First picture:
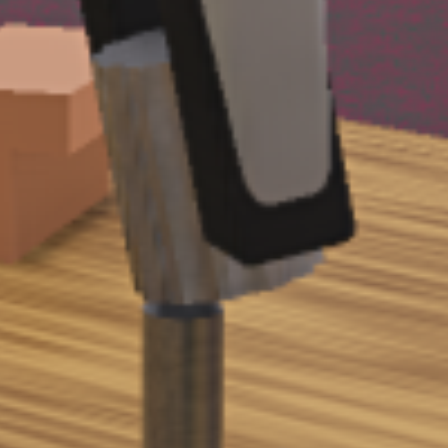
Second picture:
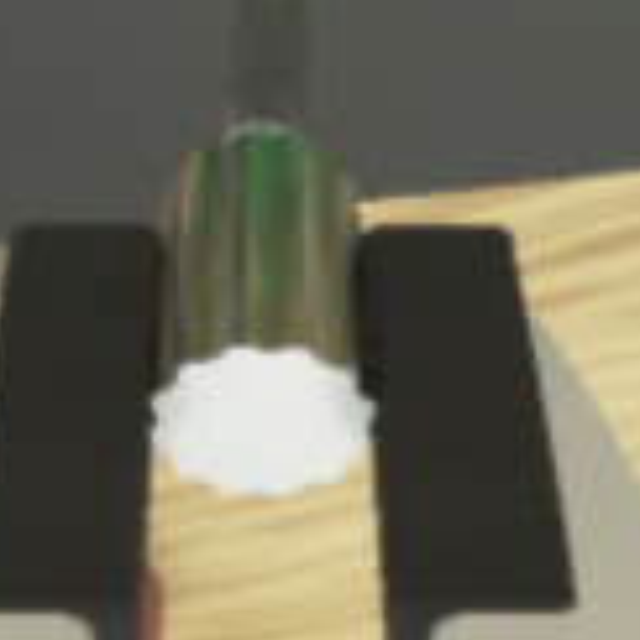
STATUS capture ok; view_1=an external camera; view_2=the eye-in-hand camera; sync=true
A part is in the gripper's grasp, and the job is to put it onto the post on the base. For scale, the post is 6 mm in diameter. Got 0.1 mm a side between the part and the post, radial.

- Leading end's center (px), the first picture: (229, 275)
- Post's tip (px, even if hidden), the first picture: (183, 297)
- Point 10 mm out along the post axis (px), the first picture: (183, 164)
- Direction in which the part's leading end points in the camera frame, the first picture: [0.18, 0.95, 0.24]
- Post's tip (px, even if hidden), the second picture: (264, 157)
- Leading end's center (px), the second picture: (262, 202)
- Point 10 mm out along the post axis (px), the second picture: (256, 286)
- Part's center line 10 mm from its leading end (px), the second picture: (262, 318)
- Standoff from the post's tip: 1.4 mm
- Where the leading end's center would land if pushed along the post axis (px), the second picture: (263, 185)
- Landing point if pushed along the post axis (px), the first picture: (229, 294)
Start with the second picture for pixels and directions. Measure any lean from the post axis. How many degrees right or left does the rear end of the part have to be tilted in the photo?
3° left.
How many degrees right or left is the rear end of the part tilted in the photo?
3° right.
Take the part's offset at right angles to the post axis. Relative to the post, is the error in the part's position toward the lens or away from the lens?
Away from the lens
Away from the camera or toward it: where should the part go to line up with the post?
Toward it
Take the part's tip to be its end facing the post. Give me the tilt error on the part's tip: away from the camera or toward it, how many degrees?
Away from the camera, 10°
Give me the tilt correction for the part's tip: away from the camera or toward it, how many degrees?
Toward the camera, 10°
